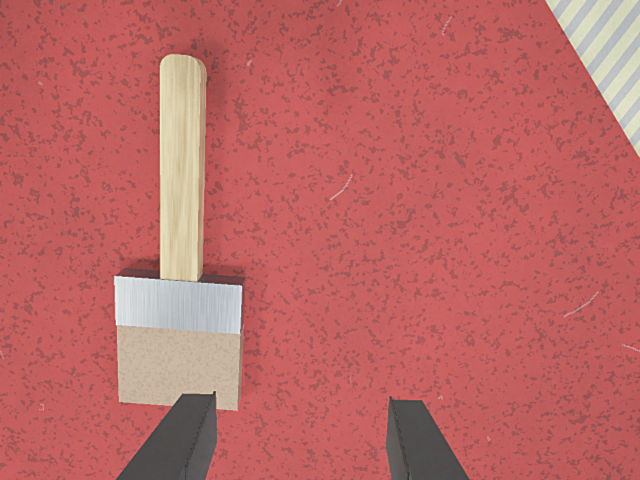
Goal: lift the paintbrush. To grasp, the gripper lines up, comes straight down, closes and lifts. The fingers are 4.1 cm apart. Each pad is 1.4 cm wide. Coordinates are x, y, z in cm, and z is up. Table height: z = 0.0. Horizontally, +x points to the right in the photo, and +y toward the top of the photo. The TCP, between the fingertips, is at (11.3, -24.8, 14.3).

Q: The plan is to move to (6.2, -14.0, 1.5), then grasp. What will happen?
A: The fingers miss it, and close on air.
